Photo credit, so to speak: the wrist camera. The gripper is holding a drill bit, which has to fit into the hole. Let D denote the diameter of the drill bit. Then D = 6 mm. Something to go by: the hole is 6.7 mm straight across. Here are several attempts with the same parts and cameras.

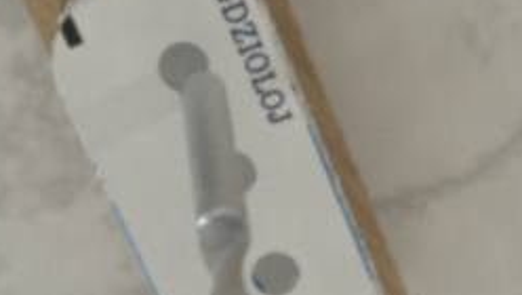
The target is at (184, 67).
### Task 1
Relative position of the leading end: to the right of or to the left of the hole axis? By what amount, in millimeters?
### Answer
right, 2.3 mm
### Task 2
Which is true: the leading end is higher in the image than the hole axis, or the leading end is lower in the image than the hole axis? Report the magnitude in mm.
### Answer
lower, 2.0 mm
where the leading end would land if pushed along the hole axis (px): (202, 81)

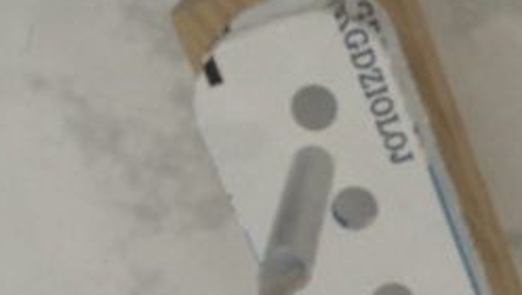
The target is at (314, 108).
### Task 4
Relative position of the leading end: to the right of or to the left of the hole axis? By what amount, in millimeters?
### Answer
right, 1.7 mm
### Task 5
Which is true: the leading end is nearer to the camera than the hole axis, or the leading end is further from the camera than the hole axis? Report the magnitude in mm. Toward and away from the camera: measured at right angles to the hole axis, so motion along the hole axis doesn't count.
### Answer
further, 3.5 mm
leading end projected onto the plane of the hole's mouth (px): (320, 134)

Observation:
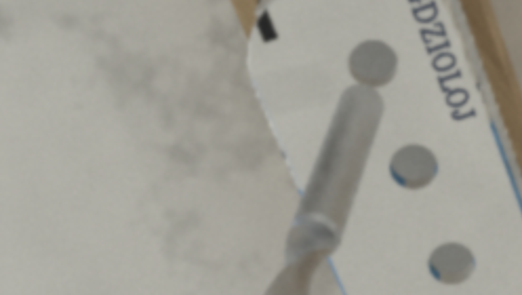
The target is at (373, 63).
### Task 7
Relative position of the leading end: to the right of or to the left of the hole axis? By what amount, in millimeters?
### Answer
left, 1.1 mm
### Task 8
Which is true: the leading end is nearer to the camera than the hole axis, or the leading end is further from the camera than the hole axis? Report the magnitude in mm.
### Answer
further, 2.4 mm
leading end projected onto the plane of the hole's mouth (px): (363, 80)

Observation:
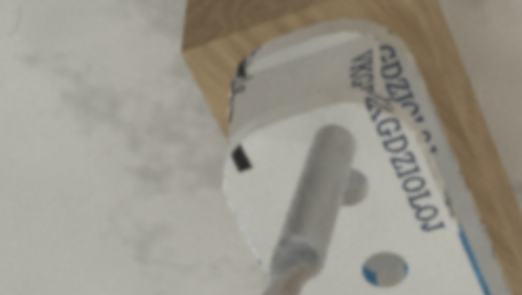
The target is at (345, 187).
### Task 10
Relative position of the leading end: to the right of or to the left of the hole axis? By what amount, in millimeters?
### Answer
left, 1.3 mm
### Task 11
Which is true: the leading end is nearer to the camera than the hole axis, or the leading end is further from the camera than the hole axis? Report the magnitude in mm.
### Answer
nearer, 10.5 mm
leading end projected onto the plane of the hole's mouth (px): (334, 123)

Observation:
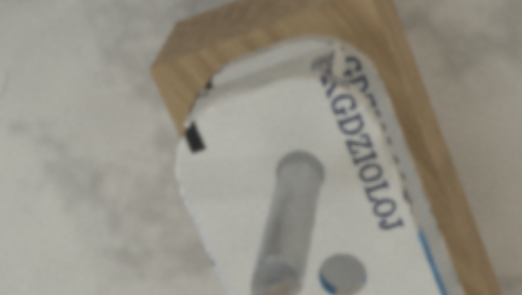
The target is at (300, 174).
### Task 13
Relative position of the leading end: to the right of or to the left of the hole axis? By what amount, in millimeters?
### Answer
0.0 mm
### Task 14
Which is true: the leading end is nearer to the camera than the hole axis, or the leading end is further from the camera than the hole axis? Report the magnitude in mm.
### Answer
0.0 mm
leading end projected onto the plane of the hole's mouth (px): (300, 174)
